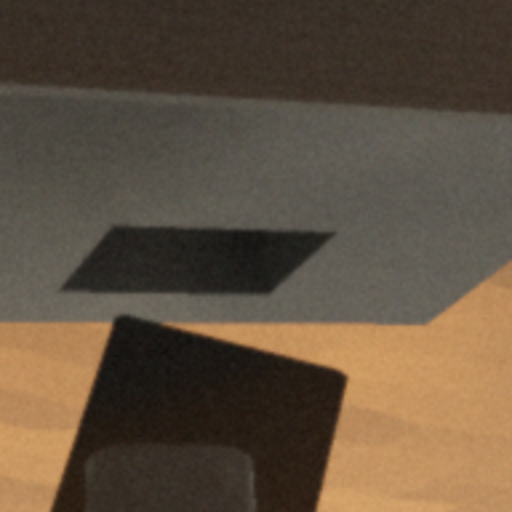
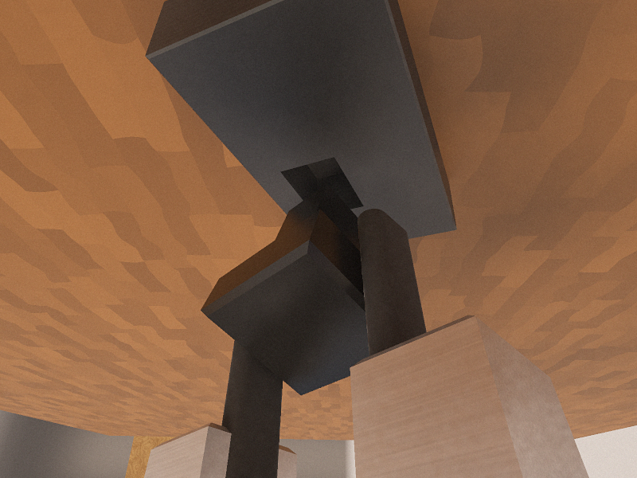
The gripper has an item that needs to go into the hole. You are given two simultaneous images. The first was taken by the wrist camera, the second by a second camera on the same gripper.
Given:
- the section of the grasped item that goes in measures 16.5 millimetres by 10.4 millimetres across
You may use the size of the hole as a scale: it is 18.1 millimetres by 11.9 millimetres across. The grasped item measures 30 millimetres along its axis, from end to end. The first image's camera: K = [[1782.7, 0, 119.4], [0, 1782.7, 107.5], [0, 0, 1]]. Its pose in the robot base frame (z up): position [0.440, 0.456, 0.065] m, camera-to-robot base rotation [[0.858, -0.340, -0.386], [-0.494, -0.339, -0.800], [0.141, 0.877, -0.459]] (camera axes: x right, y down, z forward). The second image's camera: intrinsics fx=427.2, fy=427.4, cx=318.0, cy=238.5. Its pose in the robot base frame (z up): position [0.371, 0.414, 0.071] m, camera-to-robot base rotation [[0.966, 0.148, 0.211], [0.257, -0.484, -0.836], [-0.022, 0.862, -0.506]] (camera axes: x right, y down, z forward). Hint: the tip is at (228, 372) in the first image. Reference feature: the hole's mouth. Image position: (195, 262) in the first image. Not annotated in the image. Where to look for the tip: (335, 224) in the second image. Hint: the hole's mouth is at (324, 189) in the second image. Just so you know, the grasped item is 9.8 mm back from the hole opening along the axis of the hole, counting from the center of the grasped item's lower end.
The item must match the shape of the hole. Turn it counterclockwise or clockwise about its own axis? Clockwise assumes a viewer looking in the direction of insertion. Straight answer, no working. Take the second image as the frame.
clockwise
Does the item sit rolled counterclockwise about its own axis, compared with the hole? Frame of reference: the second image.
yes
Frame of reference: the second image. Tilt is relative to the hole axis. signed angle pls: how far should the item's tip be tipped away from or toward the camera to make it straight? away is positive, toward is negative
-25°
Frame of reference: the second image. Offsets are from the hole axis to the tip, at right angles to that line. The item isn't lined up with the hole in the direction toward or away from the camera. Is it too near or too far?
Too near
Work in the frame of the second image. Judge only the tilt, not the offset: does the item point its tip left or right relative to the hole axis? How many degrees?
right, 9°
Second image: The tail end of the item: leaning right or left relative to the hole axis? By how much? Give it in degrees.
left, 9°
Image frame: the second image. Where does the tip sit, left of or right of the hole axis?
right
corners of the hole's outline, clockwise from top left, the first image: (112, 225), (337, 232), (268, 295), (56, 292)
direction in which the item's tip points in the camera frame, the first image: [0.28, -0.76, 0.59]
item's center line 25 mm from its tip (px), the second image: (310, 311)
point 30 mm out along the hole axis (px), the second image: (321, 323)
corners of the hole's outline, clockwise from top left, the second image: (280, 171), (334, 157), (363, 206), (316, 216)
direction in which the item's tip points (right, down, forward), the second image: [0.19, -0.56, 0.80]
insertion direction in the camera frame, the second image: [0.02, -0.86, 0.51]
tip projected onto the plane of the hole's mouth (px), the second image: (335, 186)
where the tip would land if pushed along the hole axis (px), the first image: (205, 247)
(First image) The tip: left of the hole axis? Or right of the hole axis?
right
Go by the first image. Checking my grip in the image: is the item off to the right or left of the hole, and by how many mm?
Right, 0.9 mm
